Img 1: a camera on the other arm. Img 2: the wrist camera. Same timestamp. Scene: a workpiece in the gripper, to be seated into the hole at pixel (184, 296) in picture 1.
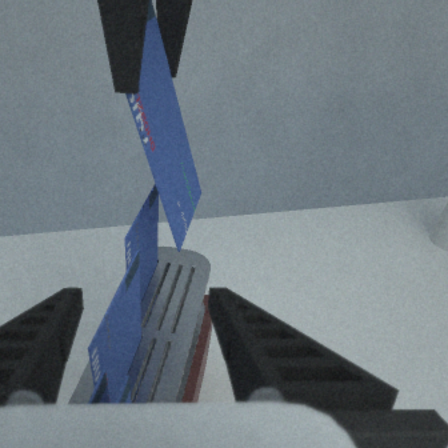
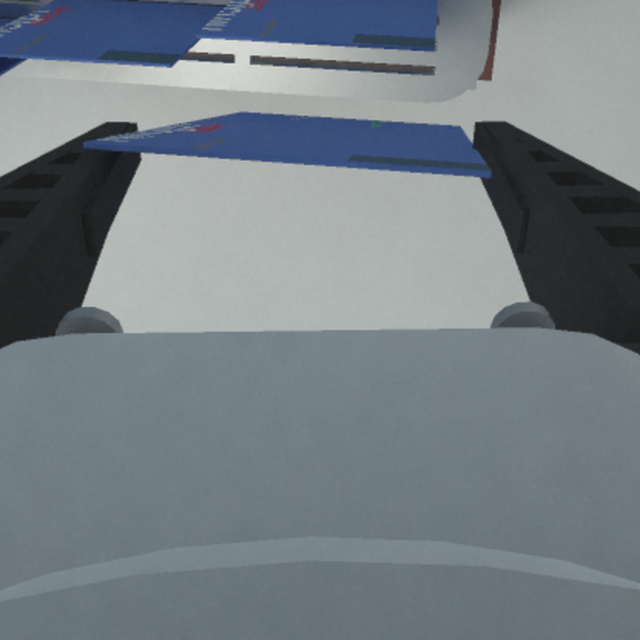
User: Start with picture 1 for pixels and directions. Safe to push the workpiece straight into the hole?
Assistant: No. Swing the workpiece's back end 19° right and 3° closer to the camera, pivoting on its leading end. Move the workpiece 0.0077 m closer to the camera. Then guide it straight in.
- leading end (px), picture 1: [191, 219]
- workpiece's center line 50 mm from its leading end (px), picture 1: [159, 111]
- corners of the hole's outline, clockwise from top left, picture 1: [192, 266], [195, 267], [174, 331], [171, 331]
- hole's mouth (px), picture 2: [341, 65]
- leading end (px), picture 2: [349, 120]
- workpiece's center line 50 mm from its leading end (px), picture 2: [319, 137]
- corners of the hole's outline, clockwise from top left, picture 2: [253, 57], [431, 68], [430, 73], [253, 62]
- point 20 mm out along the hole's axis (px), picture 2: [331, 88]
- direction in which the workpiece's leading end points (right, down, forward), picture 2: [0.12, -0.14, 0.98]
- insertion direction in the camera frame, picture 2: [0.14, -0.46, 0.88]
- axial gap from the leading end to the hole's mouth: 0.0433 m
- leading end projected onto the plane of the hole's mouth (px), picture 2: [366, 64]
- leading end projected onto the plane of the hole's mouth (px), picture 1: [185, 287]

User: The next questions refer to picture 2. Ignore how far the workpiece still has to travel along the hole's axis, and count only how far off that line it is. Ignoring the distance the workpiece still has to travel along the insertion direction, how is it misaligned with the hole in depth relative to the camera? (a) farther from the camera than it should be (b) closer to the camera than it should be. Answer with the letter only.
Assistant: b

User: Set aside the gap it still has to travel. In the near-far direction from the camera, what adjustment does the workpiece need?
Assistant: Move it farther from the camera.
